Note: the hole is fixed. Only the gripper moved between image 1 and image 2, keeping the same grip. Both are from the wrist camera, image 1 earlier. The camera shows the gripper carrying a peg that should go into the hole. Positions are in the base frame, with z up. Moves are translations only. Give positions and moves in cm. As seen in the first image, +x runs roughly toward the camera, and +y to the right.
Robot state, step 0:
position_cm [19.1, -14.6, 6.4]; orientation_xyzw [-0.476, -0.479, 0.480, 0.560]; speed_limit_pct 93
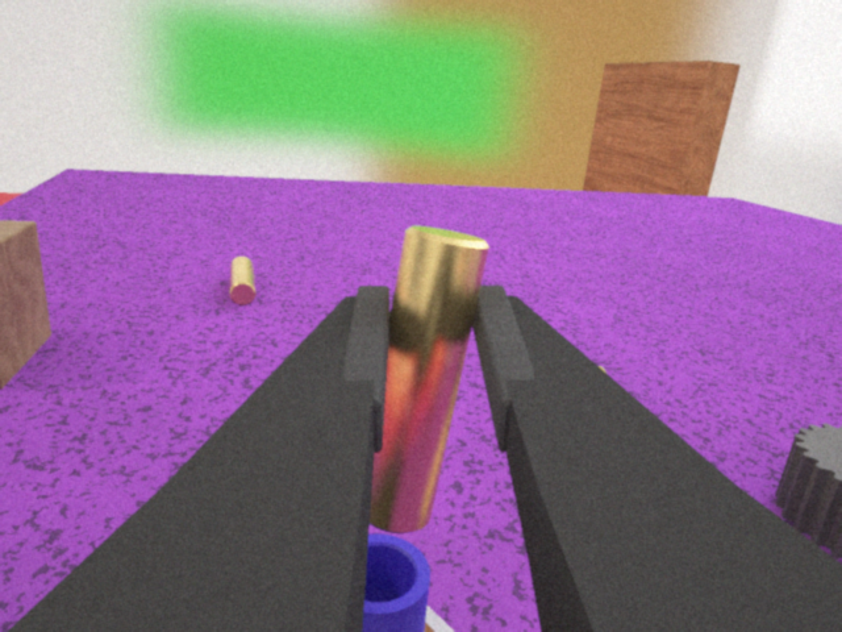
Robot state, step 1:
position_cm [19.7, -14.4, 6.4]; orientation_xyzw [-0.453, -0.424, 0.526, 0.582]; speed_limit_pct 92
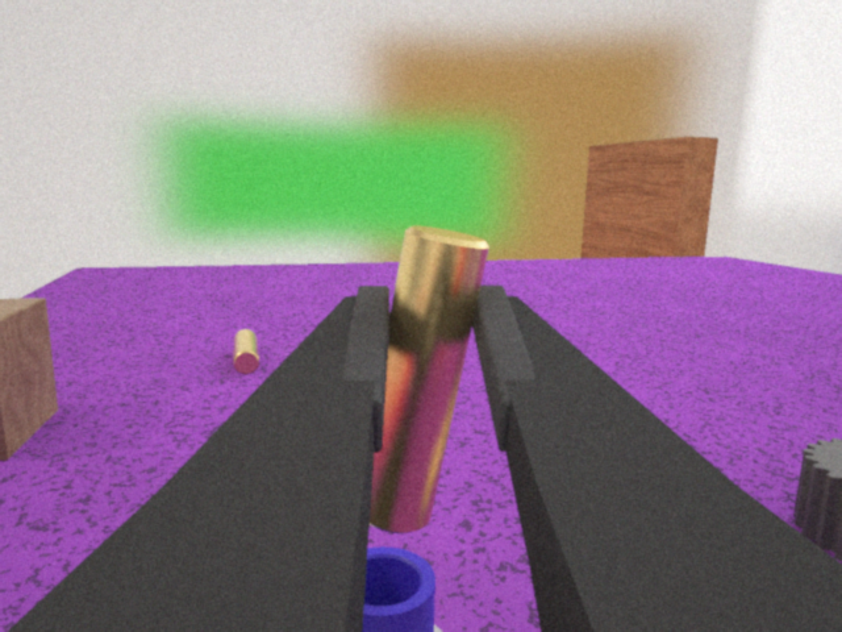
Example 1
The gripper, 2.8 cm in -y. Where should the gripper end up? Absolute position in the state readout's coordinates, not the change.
[19.7, -17.2, 6.4]
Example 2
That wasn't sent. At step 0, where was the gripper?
[19.1, -14.6, 6.4]
